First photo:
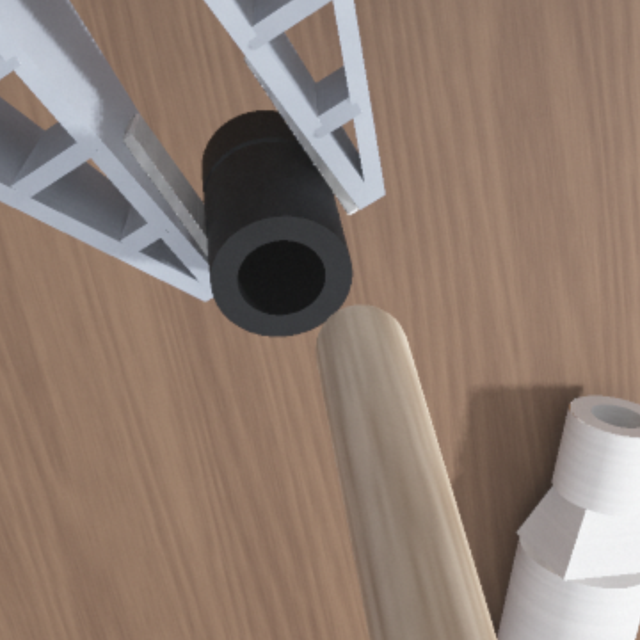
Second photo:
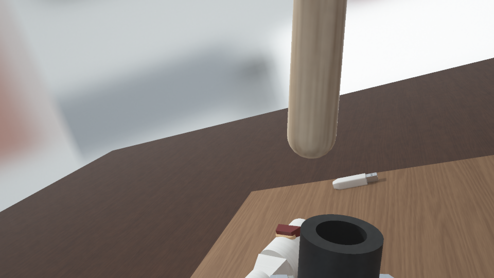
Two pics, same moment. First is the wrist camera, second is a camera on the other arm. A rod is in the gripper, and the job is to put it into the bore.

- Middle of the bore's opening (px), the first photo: [281, 278]
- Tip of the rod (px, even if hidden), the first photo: [355, 325]
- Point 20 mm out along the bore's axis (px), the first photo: [303, 410]
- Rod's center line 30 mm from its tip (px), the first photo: [419, 587]
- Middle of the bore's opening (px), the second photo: [341, 231]
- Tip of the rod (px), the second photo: [309, 157]
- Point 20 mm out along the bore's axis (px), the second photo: [351, 113]
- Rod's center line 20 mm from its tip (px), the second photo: [318, 25]
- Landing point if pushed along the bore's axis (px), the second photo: [305, 232]
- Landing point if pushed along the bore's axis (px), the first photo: [336, 246]
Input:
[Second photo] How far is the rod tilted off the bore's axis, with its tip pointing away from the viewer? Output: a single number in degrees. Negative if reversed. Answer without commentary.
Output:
0
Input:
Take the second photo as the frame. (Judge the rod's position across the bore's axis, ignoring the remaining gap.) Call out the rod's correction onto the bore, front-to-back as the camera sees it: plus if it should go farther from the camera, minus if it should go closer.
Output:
+1.6 mm
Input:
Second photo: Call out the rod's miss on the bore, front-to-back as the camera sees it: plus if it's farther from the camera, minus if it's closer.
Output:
-1.6 mm
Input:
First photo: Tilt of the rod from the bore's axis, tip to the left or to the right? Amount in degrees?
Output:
0°
